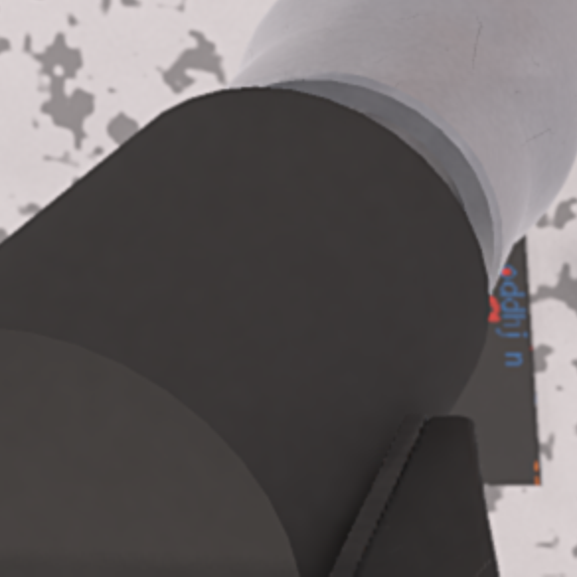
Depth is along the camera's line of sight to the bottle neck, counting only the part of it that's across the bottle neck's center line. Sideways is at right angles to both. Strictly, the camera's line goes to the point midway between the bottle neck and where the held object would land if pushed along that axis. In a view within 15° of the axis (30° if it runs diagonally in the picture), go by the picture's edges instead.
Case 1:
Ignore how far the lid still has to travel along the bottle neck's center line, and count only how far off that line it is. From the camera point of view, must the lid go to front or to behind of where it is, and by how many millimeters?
To behind, 0.9 mm

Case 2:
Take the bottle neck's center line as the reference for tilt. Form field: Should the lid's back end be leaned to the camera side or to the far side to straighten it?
The back end should be leaned 4° to the camera side.

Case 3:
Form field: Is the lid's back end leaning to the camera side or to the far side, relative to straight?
The back end leans 4° to the far side.

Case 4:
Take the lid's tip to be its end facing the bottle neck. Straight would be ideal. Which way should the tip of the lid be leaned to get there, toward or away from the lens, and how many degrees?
Away from the lens, 4°

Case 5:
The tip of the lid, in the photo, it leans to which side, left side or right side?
right
